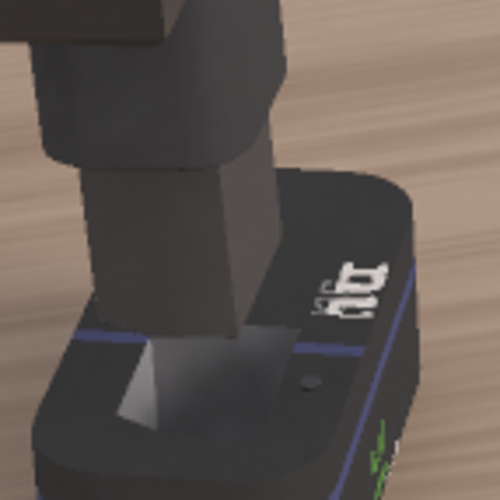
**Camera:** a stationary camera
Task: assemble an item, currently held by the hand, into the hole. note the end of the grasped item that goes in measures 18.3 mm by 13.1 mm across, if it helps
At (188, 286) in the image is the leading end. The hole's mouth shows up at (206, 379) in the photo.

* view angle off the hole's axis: 57°
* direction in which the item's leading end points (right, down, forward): [0.04, 0.89, 0.45]
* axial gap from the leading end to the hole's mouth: 10.2 mm
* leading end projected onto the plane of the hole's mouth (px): (195, 383)
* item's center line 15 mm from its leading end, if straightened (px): (176, 139)
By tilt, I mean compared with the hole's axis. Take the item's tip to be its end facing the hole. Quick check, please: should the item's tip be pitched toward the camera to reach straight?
No
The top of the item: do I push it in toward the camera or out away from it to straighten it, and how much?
In toward the camera, 3 degrees
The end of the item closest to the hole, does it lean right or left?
It leans right.
